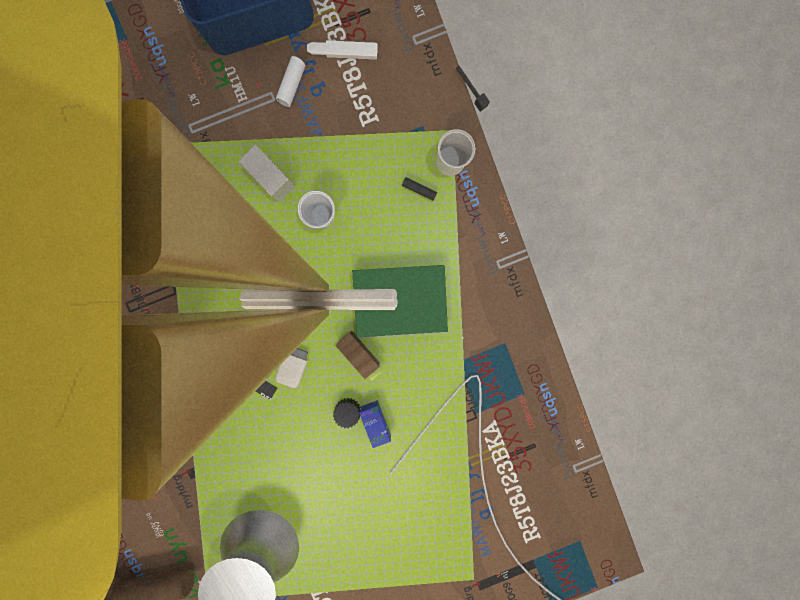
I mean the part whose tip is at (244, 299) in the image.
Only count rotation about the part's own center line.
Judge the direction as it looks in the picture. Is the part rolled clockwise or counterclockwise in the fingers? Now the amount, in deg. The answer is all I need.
26.0 degrees clockwise

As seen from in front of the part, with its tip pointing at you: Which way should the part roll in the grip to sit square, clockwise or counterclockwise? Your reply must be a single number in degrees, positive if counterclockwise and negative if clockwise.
-26.0

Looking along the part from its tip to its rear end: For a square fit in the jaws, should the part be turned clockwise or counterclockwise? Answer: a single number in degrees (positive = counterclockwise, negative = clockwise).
-26.0

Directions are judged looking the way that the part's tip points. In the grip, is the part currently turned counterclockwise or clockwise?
Clockwise
